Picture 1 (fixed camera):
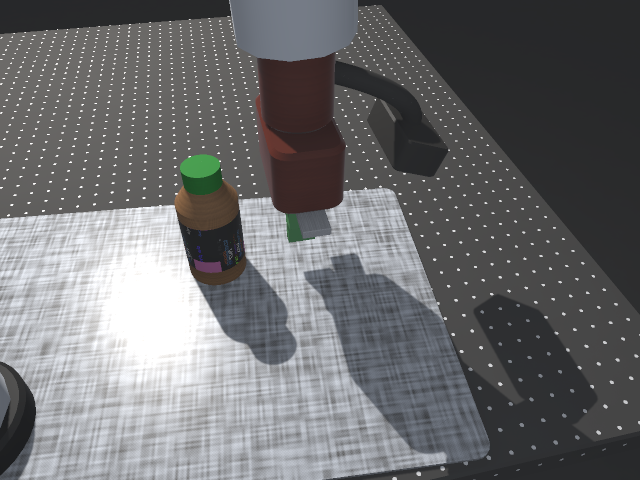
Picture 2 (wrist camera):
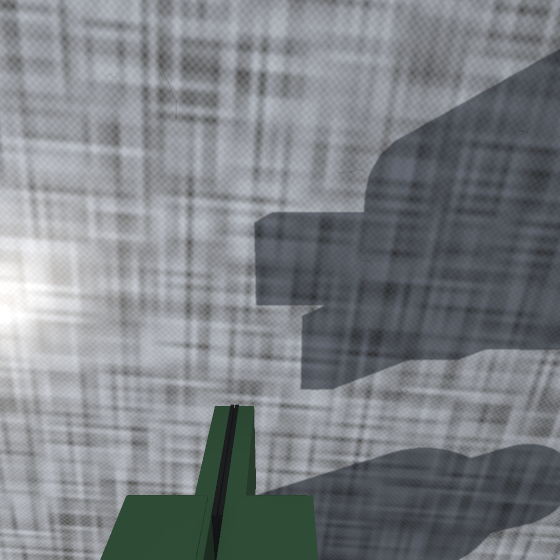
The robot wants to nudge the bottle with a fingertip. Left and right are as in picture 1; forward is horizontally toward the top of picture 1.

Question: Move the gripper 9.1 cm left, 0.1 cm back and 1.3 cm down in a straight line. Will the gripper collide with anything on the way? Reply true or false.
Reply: true
